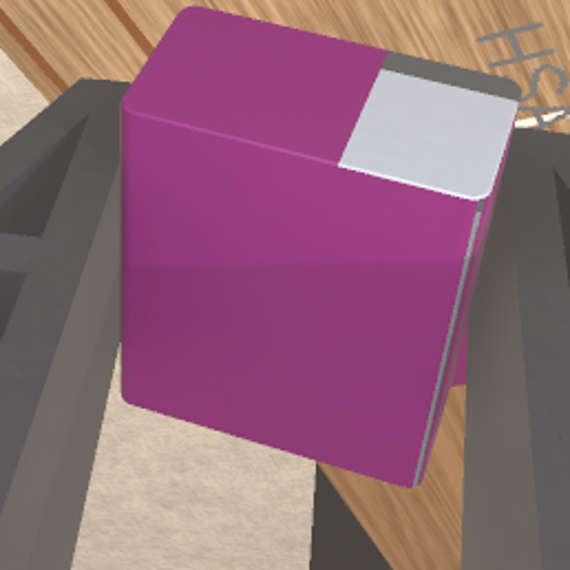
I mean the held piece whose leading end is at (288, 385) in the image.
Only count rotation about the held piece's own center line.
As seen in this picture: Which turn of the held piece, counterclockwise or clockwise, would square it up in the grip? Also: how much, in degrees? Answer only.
12 degrees counterclockwise
